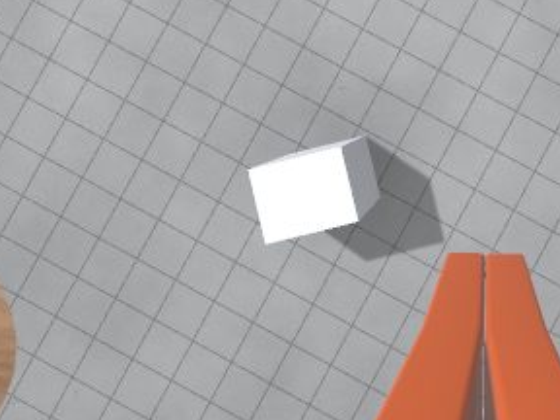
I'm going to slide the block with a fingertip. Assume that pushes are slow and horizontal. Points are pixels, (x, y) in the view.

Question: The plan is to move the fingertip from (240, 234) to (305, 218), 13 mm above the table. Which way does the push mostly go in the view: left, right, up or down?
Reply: right

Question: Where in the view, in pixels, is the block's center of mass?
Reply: (320, 184)

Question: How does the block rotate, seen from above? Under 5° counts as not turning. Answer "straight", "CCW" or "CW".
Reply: CCW
